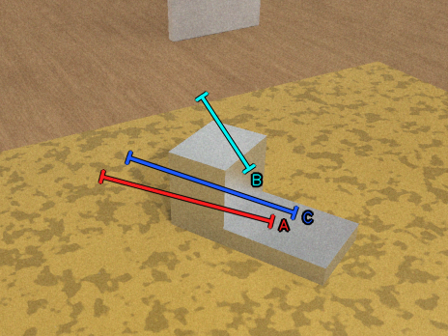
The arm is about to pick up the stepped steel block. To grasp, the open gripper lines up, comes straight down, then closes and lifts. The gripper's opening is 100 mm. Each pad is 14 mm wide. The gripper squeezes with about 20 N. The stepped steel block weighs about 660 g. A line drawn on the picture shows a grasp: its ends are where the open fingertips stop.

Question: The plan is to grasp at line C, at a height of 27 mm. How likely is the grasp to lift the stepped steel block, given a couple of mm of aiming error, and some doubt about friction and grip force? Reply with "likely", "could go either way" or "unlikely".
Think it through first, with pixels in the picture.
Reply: Open fingertips: (128, 157) and (294, 212)
Way in: clear.
The fingers overlap it by 18 mm from their tips.
Width at the pads: 32 mm
Once gripped, the pads press on it head-on.
Weight: about 660 g
Center of mass: (237, 195), 16 mm horizontally from the middle of where it's gripped
The pads can hold that.
Answer: likely
